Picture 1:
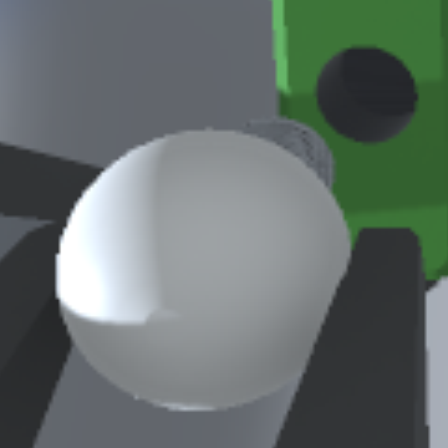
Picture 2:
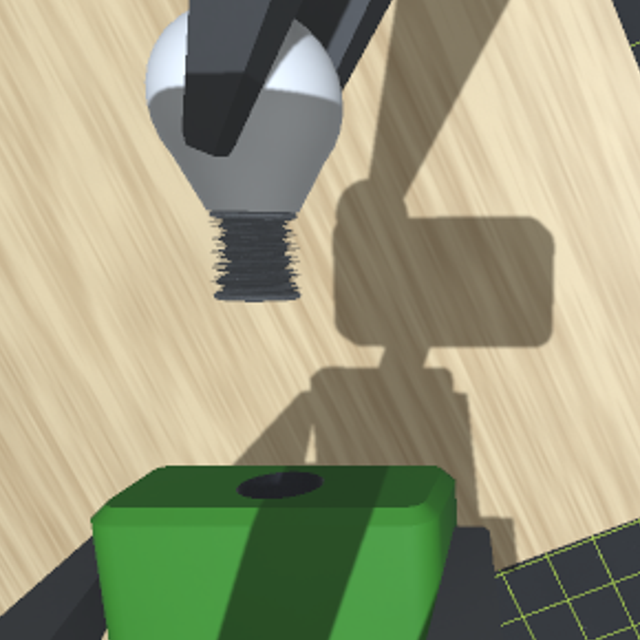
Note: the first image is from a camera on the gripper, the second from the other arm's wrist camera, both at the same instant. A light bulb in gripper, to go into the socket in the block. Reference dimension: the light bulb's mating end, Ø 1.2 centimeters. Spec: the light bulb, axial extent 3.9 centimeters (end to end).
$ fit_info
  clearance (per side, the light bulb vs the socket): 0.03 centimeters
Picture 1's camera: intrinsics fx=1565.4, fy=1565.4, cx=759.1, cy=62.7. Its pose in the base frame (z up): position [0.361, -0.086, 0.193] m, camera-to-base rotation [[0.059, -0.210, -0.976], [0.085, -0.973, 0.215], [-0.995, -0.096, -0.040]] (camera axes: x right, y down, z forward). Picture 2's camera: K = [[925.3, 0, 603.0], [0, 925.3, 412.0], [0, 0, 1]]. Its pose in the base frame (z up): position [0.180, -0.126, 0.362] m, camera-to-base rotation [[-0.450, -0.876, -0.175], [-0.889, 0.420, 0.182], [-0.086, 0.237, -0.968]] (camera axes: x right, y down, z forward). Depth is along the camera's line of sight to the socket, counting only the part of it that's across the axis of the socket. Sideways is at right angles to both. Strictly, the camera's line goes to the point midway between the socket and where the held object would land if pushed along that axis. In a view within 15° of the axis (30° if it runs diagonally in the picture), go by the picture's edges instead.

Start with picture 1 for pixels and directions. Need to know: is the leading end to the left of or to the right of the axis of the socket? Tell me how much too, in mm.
left, 2.1 mm
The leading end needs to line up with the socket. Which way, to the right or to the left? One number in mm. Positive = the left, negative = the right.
-2.1
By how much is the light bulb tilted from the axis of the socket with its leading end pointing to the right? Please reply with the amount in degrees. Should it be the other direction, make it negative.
-3
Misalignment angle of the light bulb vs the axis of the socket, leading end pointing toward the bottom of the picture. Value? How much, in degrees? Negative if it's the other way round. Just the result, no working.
-1
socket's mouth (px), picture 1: (366, 95)
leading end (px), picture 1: (280, 168)
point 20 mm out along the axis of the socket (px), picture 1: (322, 143)
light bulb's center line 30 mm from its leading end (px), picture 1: (198, 283)
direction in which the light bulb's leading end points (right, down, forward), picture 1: [-0.05, -0.27, 0.96]
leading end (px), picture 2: (258, 298)
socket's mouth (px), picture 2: (280, 484)
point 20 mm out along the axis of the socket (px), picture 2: (268, 354)
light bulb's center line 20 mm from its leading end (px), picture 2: (250, 151)
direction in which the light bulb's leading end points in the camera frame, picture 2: [-0.02, 0.98, 0.20]
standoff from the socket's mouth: 28.5 mm
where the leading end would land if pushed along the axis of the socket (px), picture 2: (276, 489)
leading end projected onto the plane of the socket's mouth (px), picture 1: (349, 95)
